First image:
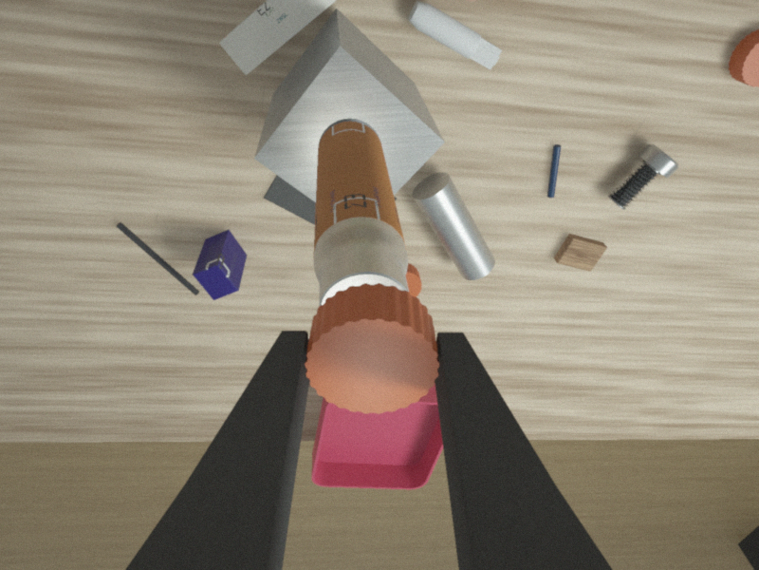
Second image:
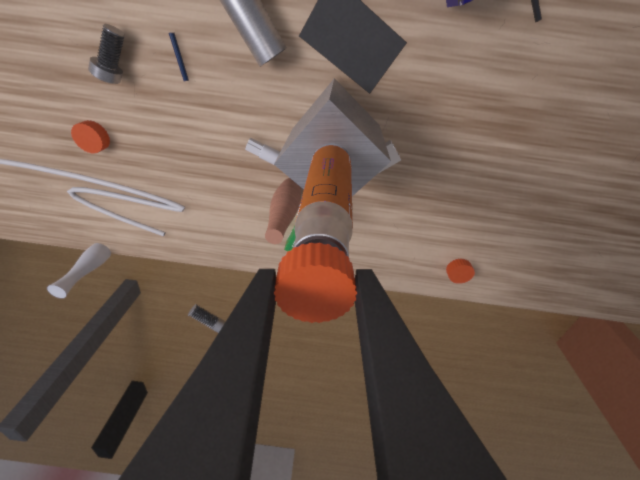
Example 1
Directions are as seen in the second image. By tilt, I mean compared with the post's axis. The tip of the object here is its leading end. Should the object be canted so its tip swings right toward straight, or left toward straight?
Right
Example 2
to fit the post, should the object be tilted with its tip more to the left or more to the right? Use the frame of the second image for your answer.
right
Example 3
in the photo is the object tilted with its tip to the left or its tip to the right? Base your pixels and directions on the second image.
left
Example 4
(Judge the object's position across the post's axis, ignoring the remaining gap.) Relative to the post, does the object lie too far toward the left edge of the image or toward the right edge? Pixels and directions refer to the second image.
It lies too far toward the left edge.
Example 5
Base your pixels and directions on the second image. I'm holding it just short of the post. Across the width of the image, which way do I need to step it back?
To the right.
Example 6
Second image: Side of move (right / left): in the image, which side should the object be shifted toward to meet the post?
Right
